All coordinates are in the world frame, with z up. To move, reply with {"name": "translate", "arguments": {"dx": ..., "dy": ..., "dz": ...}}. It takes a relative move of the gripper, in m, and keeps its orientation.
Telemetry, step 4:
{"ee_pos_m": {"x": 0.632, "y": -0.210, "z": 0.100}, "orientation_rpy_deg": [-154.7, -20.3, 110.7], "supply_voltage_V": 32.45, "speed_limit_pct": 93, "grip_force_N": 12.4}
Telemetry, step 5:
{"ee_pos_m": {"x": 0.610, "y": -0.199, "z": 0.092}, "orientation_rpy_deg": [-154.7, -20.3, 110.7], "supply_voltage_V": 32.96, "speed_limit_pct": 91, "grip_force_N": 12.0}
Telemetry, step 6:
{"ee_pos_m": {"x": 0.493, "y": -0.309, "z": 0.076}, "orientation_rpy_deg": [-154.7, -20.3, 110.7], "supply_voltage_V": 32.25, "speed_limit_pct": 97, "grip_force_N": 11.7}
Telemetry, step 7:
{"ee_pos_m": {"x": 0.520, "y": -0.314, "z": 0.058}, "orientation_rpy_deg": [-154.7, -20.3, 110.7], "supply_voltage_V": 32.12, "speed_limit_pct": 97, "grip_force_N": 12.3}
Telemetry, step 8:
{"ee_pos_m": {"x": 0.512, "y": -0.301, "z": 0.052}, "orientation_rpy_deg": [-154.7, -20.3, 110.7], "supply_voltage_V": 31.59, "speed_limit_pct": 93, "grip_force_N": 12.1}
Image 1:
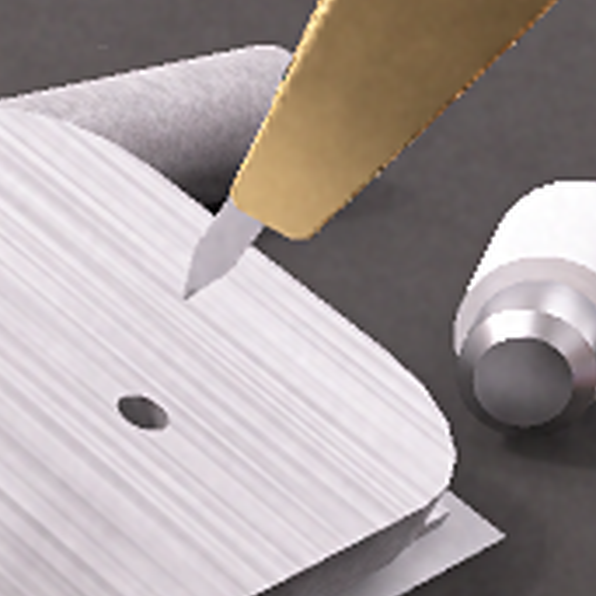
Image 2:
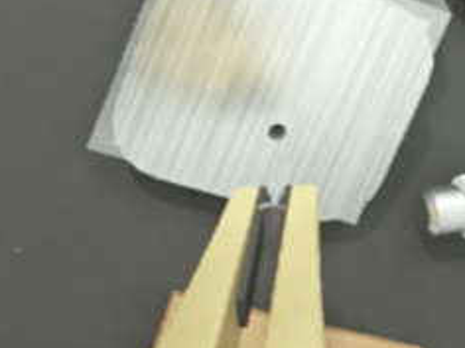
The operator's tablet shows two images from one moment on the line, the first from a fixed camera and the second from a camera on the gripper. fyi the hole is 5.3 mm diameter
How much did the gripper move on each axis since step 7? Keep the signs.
{"x": -0.008, "y": 0.013, "z": -0.006}
